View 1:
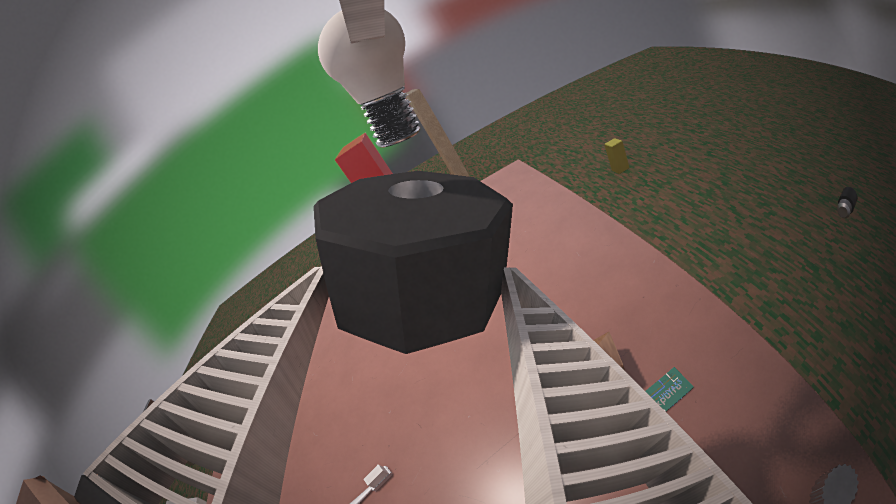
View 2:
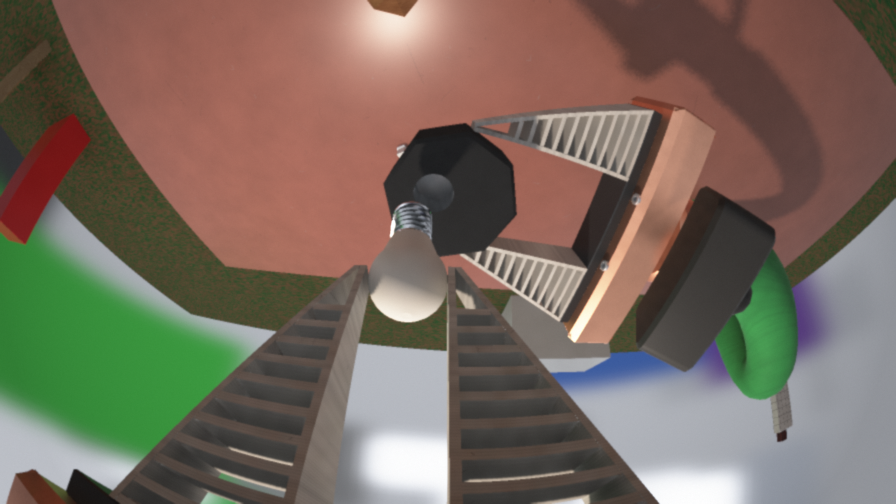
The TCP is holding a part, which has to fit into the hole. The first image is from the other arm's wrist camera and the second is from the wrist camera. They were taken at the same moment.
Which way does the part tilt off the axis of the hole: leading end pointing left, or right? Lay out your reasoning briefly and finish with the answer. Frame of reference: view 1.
Leading end at x=399, y=137
20 mm back along its center line: x=369, y=64
If it were straight, that would be at x=396, y=58
The difference has a component of 27.3 px left
At about 4.24 px/mm, that's 27.3 / 4.24 = 6.4 mm
Its tail end leans asin(6.4 / 20) = 19° that way, so its leading end points right
Answer: right
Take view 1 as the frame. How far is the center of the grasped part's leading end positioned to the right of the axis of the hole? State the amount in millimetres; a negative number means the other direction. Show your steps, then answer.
Leading end at x=399, y=137, hole at x=415, y=188
Gap along the axis ≈ 11.9 mm
Pushed straight in, it lands at x=401, y=182
Its miss has a component of 14.0 px left
Scale that way ≈ 3.94 px/mm
Offset = 14.0 / 3.94 = 3.6 mm
Answer: -3.6
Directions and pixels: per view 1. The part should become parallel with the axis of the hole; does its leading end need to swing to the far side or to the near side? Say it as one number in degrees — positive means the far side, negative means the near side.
-3
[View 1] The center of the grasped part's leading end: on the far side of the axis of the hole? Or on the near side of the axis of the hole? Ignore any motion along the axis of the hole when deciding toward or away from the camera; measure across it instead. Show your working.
View 1: leading end at x=399, y=137, hole at x=415, y=188
View 2: leading end at x=412, y=215, hole at x=433, y=193
Let g be the gap along the axis, d the offset away from view 1's camera, and s the offset to the right in view 1
s ≈ -3.6 mm
In view 1 it looks 13.1 mm out along the axis: 0.94 g + 0.33 d + 0.01 s = 13.1
In view 2 it looks -5.6 mm across the axis (right is positive): -1.0 d = -5.6
Solving: g = 12.0 mm, d = 5.6 mm
Answer: far side
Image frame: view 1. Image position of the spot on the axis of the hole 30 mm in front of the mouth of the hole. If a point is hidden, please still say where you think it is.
x=412, y=64
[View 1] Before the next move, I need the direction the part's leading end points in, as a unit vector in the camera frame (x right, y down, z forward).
[0.31, 0.77, 0.56]
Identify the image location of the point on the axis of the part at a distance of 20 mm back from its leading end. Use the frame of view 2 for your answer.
x=409, y=266
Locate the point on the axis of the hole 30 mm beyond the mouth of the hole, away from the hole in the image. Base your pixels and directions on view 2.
x=429, y=232
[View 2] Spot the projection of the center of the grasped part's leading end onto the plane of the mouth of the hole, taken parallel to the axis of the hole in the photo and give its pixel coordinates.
x=416, y=201
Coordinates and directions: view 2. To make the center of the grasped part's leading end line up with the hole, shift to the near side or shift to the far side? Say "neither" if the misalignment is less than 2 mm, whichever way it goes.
near side
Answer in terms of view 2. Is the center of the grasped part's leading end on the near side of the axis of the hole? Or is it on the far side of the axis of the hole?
far side
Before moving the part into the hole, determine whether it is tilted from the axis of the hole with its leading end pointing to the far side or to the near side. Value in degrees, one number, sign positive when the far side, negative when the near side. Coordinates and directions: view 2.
-19
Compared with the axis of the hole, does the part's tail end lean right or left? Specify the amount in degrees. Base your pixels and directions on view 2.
right, 5 degrees
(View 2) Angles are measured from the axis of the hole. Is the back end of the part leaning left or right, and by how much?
Right, 5°
